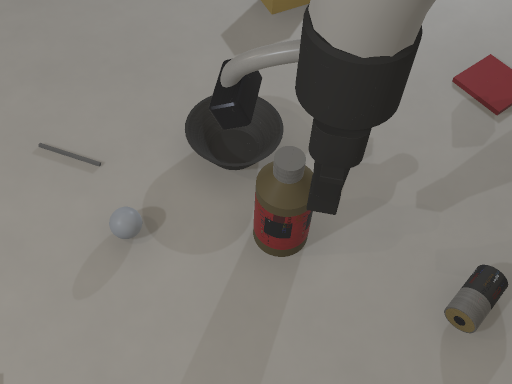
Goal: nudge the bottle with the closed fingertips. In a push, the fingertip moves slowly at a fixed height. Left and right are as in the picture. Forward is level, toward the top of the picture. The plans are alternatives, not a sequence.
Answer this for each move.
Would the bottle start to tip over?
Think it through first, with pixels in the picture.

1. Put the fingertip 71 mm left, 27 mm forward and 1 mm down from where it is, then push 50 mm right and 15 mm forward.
Center of mass: (284, 205)
Path: (239, 176) to (296, 163)
The push is 117 mm up, and the edge of the base is 29 mm past the center of mass.
Tipping takes table friction over about 0.2, and most tables have more.
Answer: Yes

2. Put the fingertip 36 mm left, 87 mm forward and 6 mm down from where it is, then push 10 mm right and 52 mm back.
Center of mass: (284, 205)
Path: (277, 128) to (290, 173)
The push is 112 mm up, and the edge of the base is 29 mm past the center of mass.
Tipping takes table friction over about 0.3, and most tables have more.
Answer: Yes

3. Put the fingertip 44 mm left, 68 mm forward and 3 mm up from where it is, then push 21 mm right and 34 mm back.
Center of mass: (284, 205)
Path: (269, 137) to (293, 168)
The push is 121 mm up, and the edge of the base is 29 mm past the center of mass.
Tipping takes table friction over about 0.2, and most tables have more.
Answer: Yes

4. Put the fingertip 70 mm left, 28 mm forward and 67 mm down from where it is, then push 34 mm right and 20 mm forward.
Center of mass: (284, 205)
Path: (239, 216) to (274, 199)
The push is 50 mm up, and the edge of the base is 29 mm past the center of mass.
Tipping takes table friction over about 0.6, and most tables have less.
Answer: No
